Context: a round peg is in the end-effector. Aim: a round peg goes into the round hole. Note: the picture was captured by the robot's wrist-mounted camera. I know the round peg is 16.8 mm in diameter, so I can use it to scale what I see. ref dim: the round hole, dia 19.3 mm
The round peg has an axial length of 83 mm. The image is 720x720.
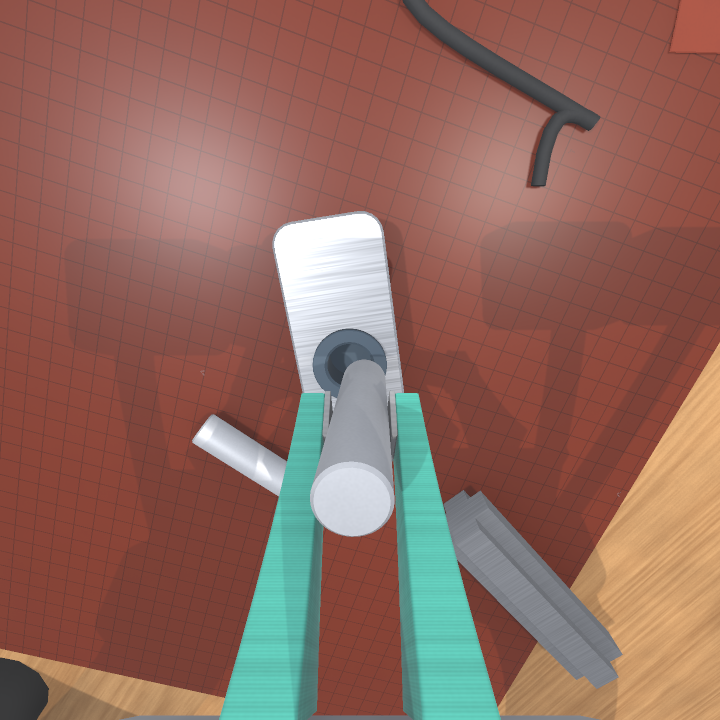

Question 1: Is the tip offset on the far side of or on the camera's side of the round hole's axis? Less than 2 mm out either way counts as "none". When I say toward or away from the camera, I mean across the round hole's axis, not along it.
none
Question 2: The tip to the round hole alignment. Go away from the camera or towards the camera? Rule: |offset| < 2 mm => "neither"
neither
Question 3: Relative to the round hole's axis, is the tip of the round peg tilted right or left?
right
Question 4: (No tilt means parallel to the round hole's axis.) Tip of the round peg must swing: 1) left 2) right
1
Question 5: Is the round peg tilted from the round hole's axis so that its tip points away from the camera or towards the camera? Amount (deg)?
away, 3°
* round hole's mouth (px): (349, 366)
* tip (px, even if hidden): (364, 379)
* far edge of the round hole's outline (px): (349, 387)
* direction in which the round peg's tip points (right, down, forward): [0.04, -0.24, 0.97]
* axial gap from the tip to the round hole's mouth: 12.8 mm
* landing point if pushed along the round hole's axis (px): (364, 369)
